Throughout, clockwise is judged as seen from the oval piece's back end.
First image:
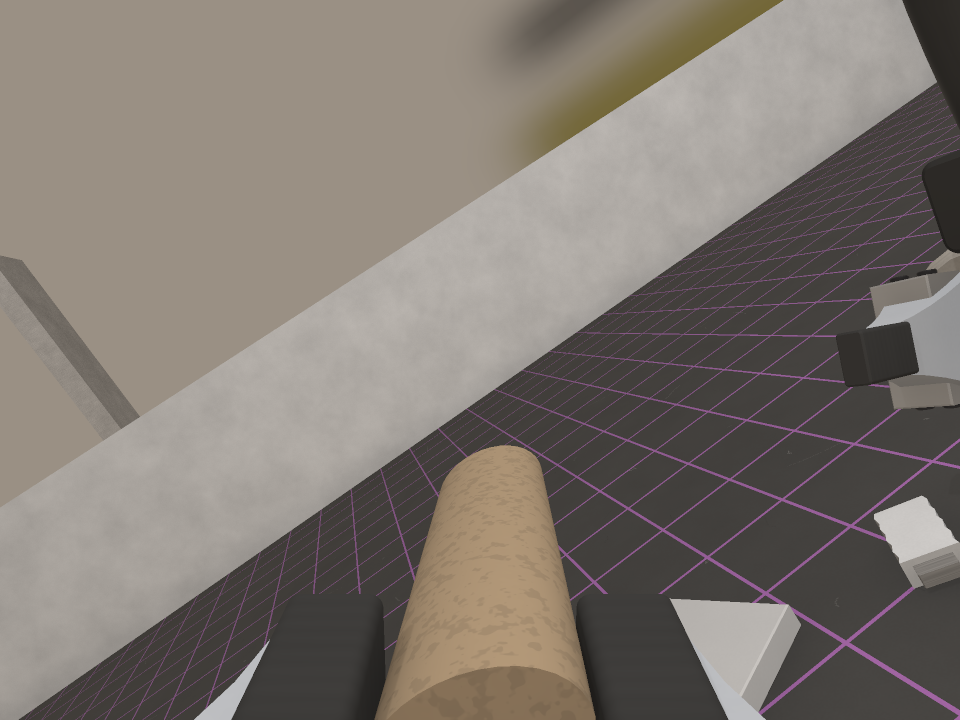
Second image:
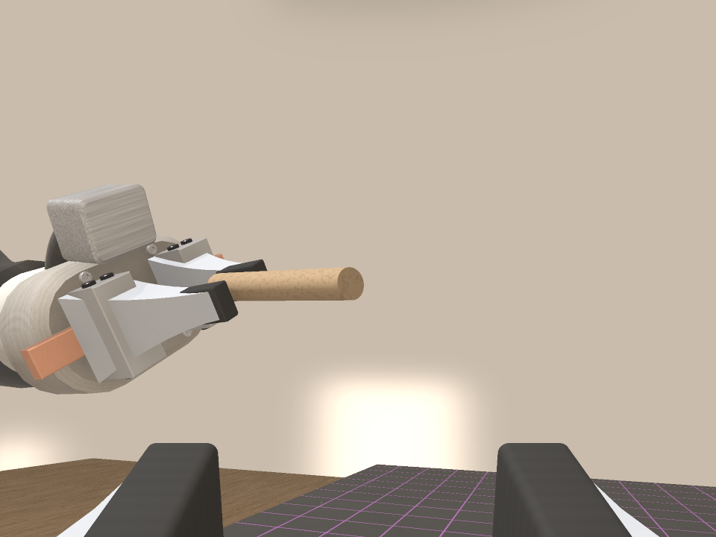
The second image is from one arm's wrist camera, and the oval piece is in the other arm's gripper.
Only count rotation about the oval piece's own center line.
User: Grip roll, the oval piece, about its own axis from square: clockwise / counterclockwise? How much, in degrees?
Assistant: Counterclockwise, 27.7 deg
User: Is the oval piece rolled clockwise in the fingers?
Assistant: No
